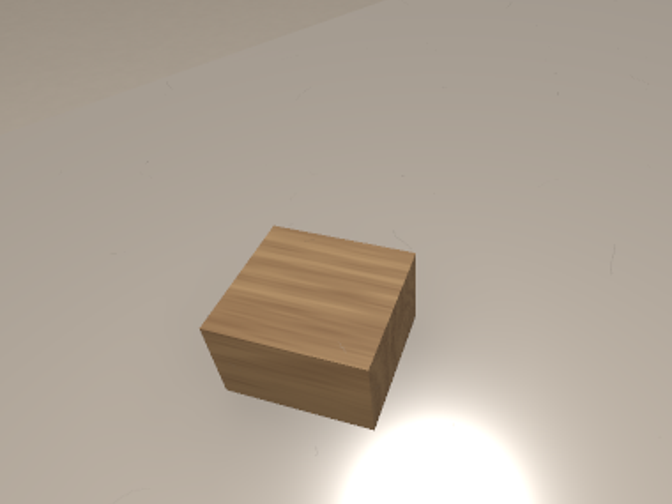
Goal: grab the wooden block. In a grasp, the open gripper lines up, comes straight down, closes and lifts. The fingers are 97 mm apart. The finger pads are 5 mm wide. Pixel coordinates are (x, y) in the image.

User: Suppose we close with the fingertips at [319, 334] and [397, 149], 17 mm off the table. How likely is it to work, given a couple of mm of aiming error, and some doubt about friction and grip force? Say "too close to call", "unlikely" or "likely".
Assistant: unlikely
